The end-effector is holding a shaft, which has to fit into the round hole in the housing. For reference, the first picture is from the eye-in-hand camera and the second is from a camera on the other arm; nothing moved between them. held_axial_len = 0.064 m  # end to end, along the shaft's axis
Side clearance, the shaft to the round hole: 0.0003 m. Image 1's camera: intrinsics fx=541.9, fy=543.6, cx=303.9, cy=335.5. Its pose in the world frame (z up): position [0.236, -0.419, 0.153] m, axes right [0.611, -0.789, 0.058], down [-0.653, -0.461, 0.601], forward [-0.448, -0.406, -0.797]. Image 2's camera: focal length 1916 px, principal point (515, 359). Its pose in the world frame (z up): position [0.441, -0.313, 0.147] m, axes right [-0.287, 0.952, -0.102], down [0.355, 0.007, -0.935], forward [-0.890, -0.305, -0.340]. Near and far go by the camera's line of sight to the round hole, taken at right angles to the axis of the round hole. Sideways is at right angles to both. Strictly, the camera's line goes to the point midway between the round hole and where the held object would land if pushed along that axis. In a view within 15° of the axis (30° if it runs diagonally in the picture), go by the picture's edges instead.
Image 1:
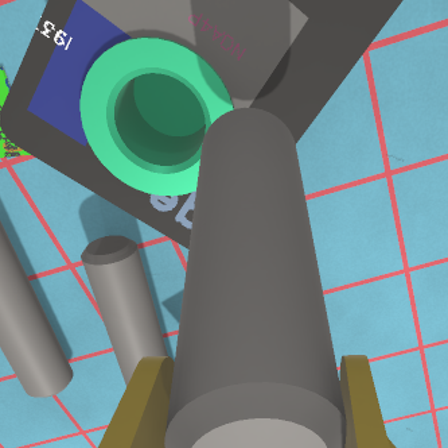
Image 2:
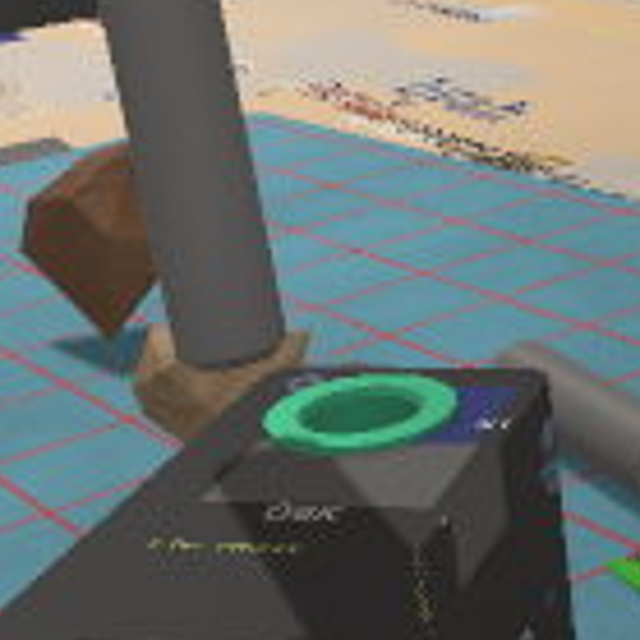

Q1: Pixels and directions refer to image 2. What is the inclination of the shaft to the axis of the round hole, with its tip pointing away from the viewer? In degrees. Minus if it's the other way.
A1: -5
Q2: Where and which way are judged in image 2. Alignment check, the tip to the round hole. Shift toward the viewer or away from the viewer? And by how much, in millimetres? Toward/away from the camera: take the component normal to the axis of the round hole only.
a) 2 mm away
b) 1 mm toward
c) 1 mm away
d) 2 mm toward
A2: a
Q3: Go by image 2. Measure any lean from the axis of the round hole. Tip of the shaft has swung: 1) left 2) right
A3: 2
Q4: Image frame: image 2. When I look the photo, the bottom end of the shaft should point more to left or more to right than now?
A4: left
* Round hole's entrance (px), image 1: (159, 123)
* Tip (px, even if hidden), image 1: (249, 151)
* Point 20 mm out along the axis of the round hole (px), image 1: (139, 160)
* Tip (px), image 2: (234, 358)
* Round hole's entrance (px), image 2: (360, 409)
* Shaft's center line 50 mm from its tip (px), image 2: (161, 9)
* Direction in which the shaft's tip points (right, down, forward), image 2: [0.16, 0.95, 0.27]
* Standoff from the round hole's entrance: 11 mm
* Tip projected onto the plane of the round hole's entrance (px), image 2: (246, 431)
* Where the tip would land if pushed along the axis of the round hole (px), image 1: (250, 131)
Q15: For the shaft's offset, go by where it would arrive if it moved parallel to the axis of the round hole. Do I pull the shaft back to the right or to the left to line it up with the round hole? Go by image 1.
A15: left
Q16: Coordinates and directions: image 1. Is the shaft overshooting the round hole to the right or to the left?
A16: right
